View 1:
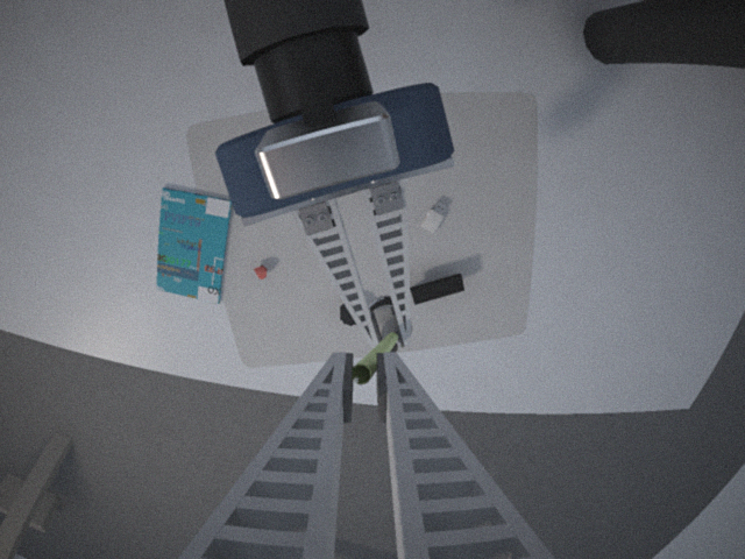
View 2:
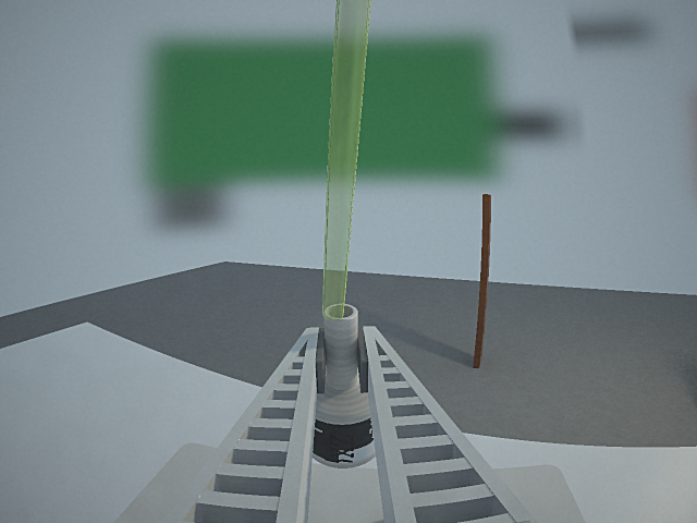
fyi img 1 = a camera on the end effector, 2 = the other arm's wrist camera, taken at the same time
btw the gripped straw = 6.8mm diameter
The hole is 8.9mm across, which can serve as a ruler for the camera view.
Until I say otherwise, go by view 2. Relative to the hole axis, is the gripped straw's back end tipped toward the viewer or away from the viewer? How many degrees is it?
toward, 18 degrees
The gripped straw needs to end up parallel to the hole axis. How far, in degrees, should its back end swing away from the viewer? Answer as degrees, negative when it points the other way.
18
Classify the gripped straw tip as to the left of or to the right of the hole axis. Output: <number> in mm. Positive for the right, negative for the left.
-3
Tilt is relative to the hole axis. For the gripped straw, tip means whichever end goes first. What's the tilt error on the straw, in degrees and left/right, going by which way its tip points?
4° left
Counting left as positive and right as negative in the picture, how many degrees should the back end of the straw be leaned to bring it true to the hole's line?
4°
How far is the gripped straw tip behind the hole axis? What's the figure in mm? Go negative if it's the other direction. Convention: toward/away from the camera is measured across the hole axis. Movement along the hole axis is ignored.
-8
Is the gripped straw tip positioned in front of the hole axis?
yes
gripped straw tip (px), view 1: [392, 337]
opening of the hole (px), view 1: [391, 347]
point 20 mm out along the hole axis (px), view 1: [393, 359]
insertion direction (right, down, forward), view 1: [-0.02, -0.22, 0.97]
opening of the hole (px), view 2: [340, 311]
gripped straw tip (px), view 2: [333, 313]
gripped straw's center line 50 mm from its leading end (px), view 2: [341, 169]
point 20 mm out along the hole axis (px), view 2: [339, 256]
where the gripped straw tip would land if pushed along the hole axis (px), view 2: [333, 323]
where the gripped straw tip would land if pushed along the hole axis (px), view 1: [392, 335]
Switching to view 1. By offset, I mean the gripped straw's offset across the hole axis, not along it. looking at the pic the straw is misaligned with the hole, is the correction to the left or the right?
to the left
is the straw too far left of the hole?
no
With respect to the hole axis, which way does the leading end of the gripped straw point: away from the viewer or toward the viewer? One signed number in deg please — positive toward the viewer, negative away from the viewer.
-17
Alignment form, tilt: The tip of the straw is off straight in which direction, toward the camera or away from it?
The tip is off straight by 17° away from the camera.
